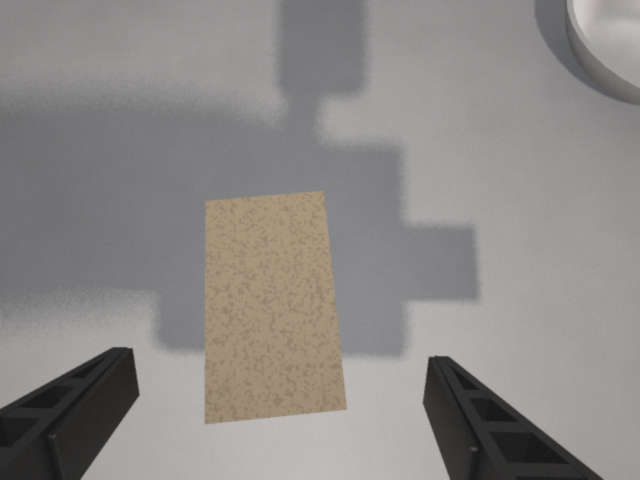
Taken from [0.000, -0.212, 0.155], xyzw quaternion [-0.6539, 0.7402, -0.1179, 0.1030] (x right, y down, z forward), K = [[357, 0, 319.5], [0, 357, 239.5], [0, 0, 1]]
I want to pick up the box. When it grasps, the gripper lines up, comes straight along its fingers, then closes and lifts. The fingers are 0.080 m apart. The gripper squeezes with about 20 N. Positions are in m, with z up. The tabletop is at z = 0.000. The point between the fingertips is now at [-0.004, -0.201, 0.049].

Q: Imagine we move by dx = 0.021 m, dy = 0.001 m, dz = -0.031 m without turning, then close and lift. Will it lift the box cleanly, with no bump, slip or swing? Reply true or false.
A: true
